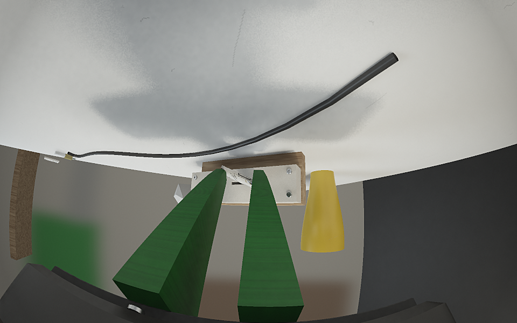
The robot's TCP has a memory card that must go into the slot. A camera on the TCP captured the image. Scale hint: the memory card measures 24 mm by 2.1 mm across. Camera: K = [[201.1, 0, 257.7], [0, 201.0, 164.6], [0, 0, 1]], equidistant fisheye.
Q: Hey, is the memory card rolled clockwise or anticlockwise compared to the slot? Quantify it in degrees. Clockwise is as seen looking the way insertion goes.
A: 24° clockwise
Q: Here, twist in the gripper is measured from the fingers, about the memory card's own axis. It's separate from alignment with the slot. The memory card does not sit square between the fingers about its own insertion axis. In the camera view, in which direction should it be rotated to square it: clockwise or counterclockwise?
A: Counterclockwise
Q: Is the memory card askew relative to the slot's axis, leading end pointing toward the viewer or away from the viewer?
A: Away
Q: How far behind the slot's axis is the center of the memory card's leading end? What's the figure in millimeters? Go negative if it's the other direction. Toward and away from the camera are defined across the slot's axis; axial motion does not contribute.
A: 0.0
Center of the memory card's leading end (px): [240, 181]
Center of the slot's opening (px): [243, 182]
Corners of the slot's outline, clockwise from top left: [231, 181], [256, 180], [256, 183], [231, 184]
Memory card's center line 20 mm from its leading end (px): [238, 177]
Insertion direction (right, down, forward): [0.42, 0.23, 0.88]
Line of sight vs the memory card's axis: 11°
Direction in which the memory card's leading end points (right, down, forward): [0.00, 0.25, 0.97]
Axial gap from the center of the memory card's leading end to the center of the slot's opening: 4.8 mm
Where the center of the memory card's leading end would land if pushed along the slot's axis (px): [243, 182]
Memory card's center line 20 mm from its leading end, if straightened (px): [227, 177]
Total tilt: 25°
